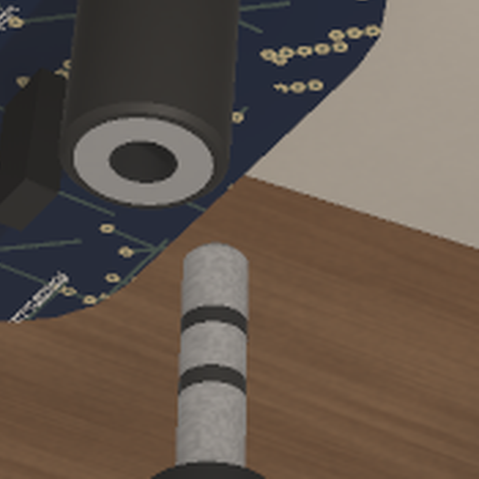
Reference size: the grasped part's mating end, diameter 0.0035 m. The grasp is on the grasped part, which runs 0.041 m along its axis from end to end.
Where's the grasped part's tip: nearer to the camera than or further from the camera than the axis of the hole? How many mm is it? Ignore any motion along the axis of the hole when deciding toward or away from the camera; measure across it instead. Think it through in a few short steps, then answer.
Tip at (215, 255), hole at (143, 161)
Gap along the axis ≈ 9.2 mm
Pushed straight in, it lands at (225, 120)
Its miss has a component of 48.4 px nearer to the camera
Scale that way ≈ 10.73 px/mm
Offset = 48.4 / 10.73 = 4.5 mm
Final answer: 4.5 mm nearer
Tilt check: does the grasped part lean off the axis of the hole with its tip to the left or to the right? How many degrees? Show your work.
Tip at (215, 255)
10 mm back along its center line: (211, 422)
If it were straight, that would be at (204, 420)
The difference has a component of 7.1 px to the right
At about 19.57 px/mm, that's 7.1 / 19.57 = 0.4 mm
Its tail end leans asin(0.4 / 10) = 2° that way, so its tip points to the left
Final answer: 2° left
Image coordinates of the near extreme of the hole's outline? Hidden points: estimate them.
(144, 140)
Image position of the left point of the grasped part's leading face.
(193, 254)
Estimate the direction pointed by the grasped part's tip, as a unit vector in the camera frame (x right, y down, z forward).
[0.01, -0.68, 0.73]
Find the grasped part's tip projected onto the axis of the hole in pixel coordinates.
(130, 296)
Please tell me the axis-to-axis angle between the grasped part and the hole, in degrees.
2
